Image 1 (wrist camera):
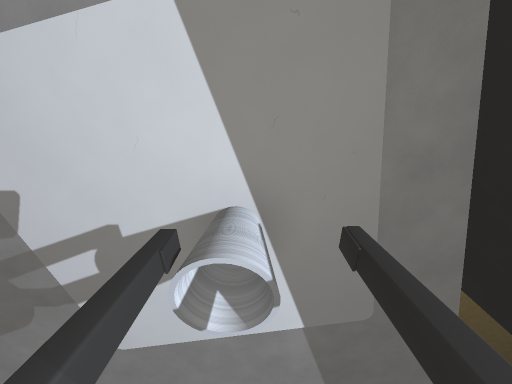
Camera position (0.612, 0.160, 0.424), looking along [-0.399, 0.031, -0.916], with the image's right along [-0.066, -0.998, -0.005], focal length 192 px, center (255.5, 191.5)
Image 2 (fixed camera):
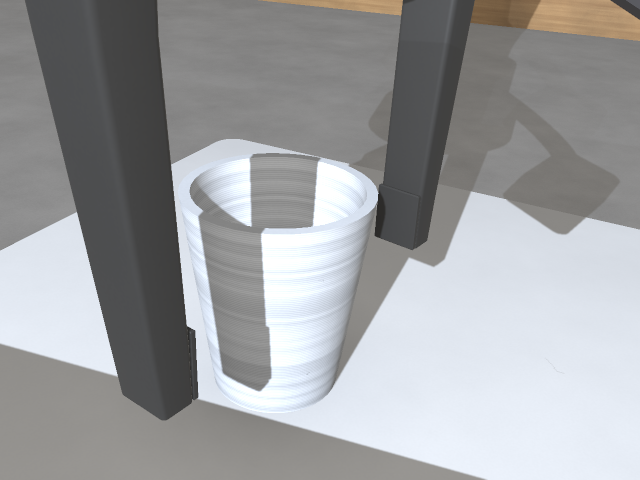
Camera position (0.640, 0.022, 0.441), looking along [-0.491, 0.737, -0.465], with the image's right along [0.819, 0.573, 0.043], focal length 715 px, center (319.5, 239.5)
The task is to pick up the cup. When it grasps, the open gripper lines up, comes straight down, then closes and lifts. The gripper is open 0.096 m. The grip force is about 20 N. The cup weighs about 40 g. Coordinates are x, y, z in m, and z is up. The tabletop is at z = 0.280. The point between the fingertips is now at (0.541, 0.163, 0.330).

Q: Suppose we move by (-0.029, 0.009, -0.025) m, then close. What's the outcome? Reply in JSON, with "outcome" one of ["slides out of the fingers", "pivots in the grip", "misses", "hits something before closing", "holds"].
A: {"outcome": "holds"}

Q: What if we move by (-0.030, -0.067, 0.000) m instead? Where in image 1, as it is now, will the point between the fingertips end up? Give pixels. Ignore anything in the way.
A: (364, 271)

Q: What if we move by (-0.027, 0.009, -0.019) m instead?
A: (249, 253)

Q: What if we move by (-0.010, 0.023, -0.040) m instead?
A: (230, 219)

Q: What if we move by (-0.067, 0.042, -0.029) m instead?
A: (215, 282)

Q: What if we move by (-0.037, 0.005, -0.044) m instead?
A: (255, 242)

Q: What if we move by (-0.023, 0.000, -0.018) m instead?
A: (260, 248)

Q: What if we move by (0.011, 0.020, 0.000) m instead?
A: (223, 224)
